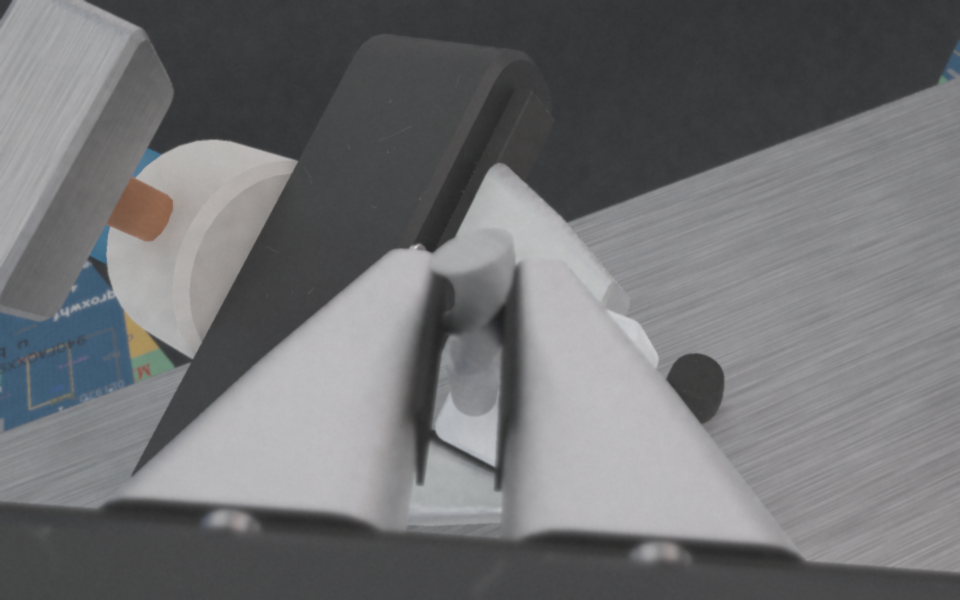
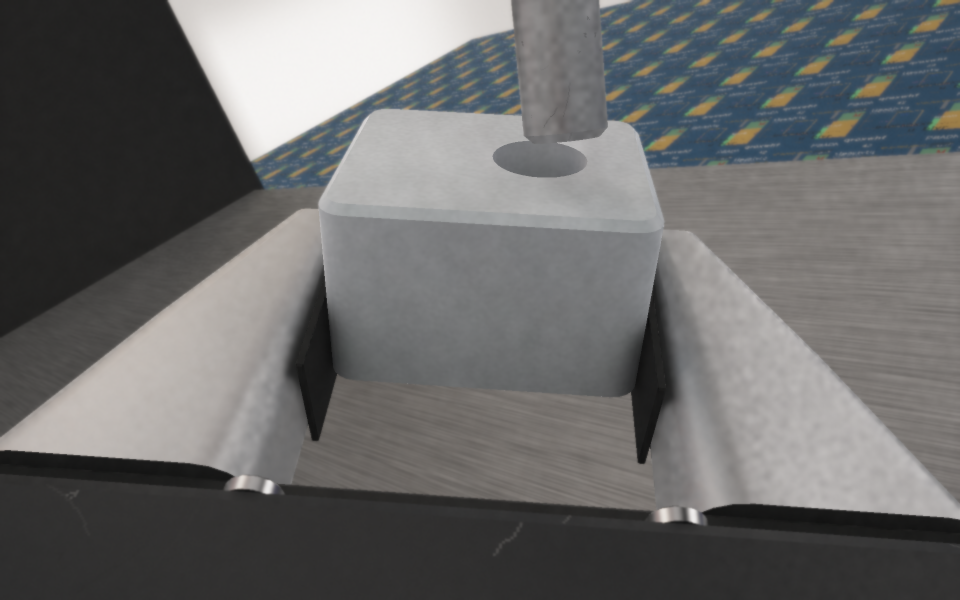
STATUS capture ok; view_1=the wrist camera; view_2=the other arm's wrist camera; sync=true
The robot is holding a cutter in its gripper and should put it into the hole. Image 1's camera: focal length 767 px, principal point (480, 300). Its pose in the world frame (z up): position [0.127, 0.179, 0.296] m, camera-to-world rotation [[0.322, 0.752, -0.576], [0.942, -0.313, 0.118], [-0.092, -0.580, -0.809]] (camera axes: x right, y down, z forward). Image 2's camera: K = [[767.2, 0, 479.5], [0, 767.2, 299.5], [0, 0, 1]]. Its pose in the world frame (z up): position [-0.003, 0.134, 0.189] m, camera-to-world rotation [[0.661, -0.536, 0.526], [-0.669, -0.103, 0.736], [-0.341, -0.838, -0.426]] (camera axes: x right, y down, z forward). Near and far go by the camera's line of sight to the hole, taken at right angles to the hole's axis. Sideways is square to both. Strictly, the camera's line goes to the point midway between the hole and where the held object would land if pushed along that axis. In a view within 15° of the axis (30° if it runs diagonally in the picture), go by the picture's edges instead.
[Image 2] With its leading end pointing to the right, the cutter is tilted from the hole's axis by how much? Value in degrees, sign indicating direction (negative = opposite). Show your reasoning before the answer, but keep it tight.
Leading end at (566, 139)
10 mm back along its center line: (558, 42)
If it were straight, that would be at (575, 44)
The difference has a component of 17.2 px to the left
At about 9.83 px/mm, that's 17.2 / 9.83 = 1.7 mm
Its rear end leans asin(1.7 / 10) = 10° that way, so its leading end points to the right
Answer: 10
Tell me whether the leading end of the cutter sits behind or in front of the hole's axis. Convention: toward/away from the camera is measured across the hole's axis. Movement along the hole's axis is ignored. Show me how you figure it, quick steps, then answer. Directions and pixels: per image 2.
Image 2: leading end at (566, 139), hole at (539, 158)
Image 1: leading end at (474, 394), hole at (524, 404)
Let g be the gap along the axis, d the offset away from image 2's camera, and s the offset to the right in image 2
s ≈ 2.8 mm
In image 2 it looks 2.1 mm out along the axis: 0.93 g + 0.38 d - 0.01 s = 2.1
In image 1 it looks 9.4 mm out along the axis: 0.33 g - 0.94 d - 0.04 s = 9.4
Solving: g = 5.6 mm, d = -8.1 mm
Answer: In front
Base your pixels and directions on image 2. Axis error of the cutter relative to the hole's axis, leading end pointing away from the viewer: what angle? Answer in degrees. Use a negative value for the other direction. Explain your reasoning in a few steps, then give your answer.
If it were straight, the cutter would be seen about 69° from end-on
It's seen about 87° from end-on
Its rear end leans 87 - 69 = 18° away from the viewer, so its leading end points toward the viewer
Answer: -18
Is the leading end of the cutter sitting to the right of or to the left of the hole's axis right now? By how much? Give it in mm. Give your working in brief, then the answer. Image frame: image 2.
Leading end at (566, 139), hole at (539, 158)
Gap along the axis ≈ 5.6 mm
Pushed straight in, it lands at (561, 187)
Its miss has a component of 24.2 px to the right
Scale that way ≈ 8.66 px/mm
Offset = 24.2 / 8.66 = 2.8 mm
Answer: 2.8 mm right
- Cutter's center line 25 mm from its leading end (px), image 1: (473, 363)
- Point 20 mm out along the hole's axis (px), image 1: (491, 385)
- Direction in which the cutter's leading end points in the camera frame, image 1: [0.00, 0.31, 0.95]
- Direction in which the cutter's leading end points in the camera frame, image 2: [0.11, 0.96, 0.25]
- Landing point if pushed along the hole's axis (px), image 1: (484, 399)
